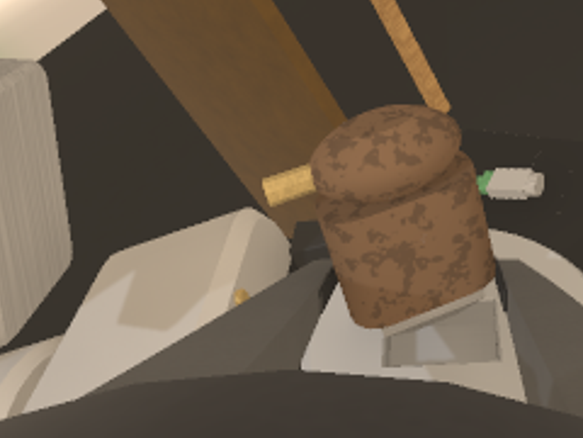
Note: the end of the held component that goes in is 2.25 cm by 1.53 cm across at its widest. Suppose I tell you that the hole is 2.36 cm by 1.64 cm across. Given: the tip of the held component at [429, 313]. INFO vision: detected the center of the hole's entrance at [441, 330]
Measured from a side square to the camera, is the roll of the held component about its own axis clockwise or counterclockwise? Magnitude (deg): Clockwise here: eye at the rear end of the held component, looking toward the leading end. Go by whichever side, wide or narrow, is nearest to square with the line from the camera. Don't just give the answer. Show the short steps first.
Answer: Across its leading end, its midline runs from [406, 322] to [452, 304]
Square to the camera, that would run from [406, 320] to [453, 305]
So it's rolled about 7° counterclockwise
Final answer: Counterclockwise, 7°
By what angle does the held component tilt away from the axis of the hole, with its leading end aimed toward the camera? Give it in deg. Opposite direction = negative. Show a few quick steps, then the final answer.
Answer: If it were straight, the held component would be seen about 43° from end-on
It's seen about 52° from end-on
Its rear end leans 52 - 43 = 9° away from the camera, so its leading end points toward the camera
Final answer: +9
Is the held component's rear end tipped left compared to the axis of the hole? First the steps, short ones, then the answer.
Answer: Leading end at [429, 313]
30 mm back along its center line: [397, 196]
If it were straight, that would be at [419, 205]
The difference has a component of 20.9 px left
At about 5.01 px/mm, that's 20.9 / 5.01 = 4.2 mm
Its rear end leans asin(4.2 / 30) = 8° that way, so its leading end points right
Final answer: Yes
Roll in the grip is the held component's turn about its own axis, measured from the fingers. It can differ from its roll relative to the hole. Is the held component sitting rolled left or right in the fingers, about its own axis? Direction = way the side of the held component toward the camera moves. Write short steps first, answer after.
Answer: Across its leading end, its midline runs from [406, 322] to [452, 304]
Square in the fingers, that would run from [406, 317] to [453, 308]
So it's rolled about 18° right
Final answer: Right
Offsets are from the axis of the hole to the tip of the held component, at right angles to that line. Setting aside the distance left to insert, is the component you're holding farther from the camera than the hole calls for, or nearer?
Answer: Farther
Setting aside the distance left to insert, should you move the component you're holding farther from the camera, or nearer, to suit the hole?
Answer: Nearer
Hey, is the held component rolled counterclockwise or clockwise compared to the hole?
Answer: Counterclockwise
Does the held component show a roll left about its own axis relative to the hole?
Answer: No
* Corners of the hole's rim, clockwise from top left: [388, 304], [493, 298], [499, 358], [384, 365]
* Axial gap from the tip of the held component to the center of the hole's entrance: 1.3 mm
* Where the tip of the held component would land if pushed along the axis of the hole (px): [430, 317]
